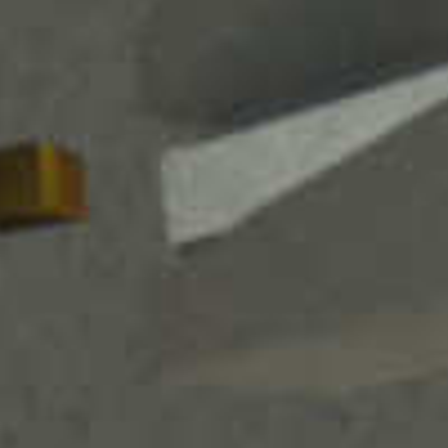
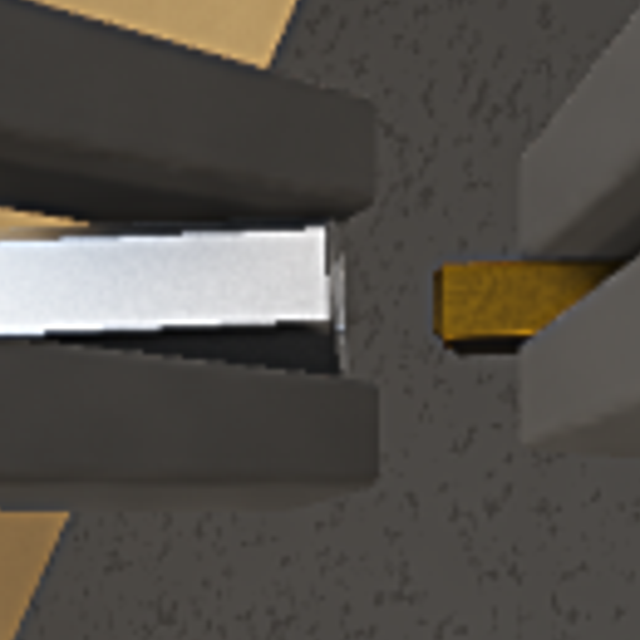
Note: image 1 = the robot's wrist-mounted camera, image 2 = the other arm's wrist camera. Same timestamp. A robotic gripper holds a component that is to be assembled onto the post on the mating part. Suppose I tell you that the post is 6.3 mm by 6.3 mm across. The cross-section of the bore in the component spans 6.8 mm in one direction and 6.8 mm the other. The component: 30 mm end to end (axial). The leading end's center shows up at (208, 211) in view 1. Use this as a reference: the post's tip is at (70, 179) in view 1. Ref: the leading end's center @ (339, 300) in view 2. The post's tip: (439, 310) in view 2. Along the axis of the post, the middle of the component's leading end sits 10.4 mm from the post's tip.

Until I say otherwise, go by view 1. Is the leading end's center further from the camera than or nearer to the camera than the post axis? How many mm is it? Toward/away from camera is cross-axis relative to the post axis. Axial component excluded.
further, 6 mm
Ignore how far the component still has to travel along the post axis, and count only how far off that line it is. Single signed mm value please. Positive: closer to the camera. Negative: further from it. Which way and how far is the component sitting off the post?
-6
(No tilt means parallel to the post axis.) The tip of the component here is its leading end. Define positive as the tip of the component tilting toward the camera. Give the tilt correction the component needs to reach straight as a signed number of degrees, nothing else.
6
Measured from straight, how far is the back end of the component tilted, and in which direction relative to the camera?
6°, toward the camera
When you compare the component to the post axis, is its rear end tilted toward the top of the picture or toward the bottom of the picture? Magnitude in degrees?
up, 5°
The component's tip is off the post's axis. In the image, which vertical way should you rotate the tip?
Up
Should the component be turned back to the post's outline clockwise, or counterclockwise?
counterclockwise
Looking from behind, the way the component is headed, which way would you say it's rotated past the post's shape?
Clockwise.
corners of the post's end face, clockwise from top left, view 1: (53, 144), (86, 156), (88, 213), (55, 202)
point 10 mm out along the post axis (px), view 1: (163, 161)
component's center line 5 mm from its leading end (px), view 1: (251, 199)
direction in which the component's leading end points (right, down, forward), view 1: [-0.81, 0.07, 0.59]
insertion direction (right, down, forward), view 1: [-0.88, 0.02, 0.48]
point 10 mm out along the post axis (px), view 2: (323, 313)
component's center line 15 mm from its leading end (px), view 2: (169, 307)
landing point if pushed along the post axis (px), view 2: (454, 297)
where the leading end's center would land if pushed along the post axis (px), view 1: (115, 227)
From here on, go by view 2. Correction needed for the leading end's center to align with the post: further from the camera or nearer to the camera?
nearer
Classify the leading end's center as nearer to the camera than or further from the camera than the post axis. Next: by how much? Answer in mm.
further, 8 mm
